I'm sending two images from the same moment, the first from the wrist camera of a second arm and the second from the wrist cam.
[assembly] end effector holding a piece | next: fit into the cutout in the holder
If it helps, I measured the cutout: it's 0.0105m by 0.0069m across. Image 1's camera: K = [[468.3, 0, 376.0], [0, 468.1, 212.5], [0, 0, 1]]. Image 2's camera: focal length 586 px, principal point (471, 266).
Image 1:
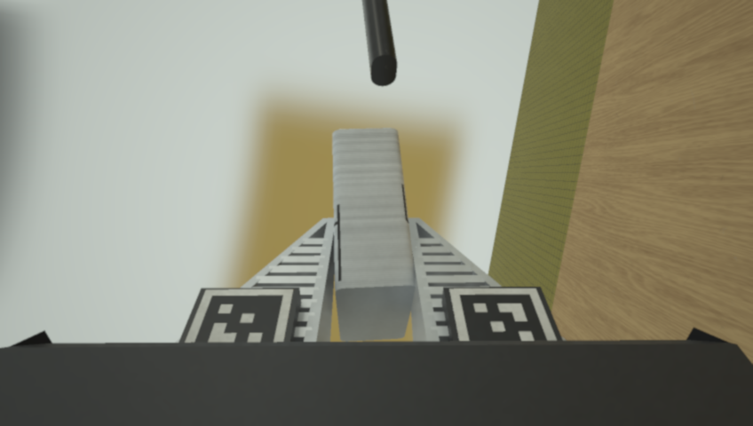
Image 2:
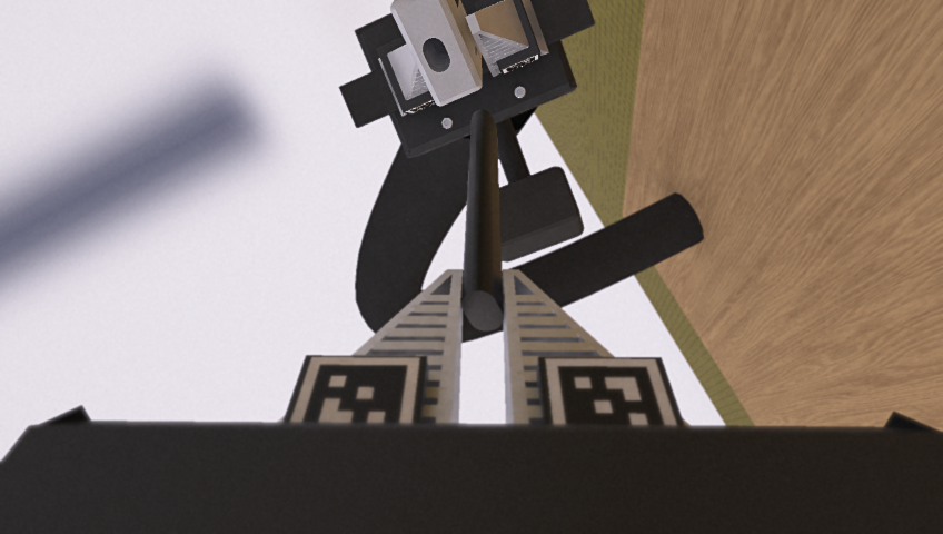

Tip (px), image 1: (383, 71)
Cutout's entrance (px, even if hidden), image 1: (360, 162)
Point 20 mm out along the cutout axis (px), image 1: (357, 110)
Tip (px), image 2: (484, 124)
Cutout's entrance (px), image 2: (436, 55)
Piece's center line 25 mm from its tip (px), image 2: (483, 160)
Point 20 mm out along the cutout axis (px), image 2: (432, 74)
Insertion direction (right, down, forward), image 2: [0.01, -0.56, 0.83]
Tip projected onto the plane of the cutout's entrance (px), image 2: (483, 112)
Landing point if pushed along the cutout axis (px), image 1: (387, 102)
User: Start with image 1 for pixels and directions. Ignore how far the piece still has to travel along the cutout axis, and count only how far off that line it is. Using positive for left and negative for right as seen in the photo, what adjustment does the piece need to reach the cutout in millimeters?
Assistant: +7.8 mm
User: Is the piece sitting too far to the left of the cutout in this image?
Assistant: No
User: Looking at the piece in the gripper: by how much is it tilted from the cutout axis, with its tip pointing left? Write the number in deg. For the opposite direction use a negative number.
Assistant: -1
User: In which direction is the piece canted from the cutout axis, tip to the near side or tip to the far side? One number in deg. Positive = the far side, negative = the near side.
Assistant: 1
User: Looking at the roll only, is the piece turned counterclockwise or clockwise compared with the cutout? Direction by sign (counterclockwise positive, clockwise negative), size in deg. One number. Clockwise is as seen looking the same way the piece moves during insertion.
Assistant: 1
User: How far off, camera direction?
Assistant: 21.6 mm too close to the camera.
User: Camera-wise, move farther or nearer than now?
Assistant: Farther
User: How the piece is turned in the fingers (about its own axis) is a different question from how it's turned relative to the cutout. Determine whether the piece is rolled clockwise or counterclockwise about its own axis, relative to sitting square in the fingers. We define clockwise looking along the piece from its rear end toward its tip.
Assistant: Counterclockwise
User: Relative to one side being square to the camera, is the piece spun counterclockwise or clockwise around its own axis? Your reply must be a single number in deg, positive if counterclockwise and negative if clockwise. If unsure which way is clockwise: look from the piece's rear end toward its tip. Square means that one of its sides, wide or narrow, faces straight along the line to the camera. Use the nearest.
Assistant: 9
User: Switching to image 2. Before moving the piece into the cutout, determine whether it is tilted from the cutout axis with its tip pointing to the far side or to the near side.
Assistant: Near side
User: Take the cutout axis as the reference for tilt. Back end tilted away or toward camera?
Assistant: away
